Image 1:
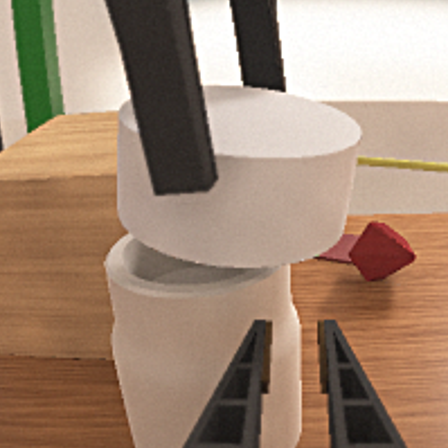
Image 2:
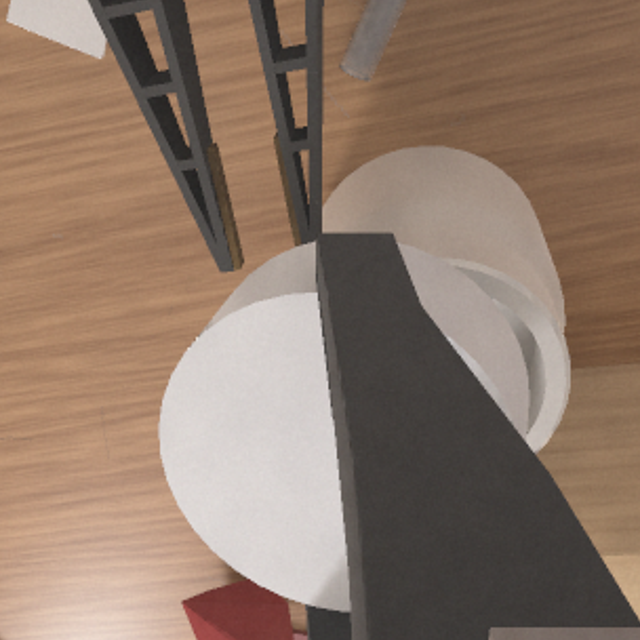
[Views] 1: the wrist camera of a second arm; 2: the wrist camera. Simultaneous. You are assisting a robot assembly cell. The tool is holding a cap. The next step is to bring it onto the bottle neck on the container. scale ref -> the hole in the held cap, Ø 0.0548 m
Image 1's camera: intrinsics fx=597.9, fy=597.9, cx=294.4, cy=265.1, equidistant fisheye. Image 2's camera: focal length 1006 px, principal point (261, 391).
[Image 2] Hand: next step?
Swing the cap's rear end 9° to the right, pivoting on its leading end. Shift the cap 13.1 mm to the right and 7.1 mm away from the viewer. Then push it straight on.
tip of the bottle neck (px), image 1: (196, 247)
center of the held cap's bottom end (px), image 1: (231, 209)
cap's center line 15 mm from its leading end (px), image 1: (236, 156)
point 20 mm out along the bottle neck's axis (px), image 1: (190, 182)
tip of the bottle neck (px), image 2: (431, 386)
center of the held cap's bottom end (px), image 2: (361, 392)
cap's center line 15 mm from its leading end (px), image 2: (345, 431)
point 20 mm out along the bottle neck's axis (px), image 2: (434, 439)
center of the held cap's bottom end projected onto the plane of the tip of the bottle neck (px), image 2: (364, 355)
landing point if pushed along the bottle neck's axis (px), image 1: (235, 261)
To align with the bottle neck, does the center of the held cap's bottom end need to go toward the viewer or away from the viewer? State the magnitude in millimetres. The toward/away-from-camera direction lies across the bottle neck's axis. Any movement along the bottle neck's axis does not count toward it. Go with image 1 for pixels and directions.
10.6 mm away
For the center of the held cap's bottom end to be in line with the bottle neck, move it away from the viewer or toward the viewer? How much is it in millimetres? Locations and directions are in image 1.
10.6 mm away
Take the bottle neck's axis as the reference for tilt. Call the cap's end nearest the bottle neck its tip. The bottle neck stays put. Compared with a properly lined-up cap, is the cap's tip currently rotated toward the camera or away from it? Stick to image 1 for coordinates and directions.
The tip is rotated 4° away from the camera.
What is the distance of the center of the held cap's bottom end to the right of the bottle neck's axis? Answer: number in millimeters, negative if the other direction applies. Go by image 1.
10.5
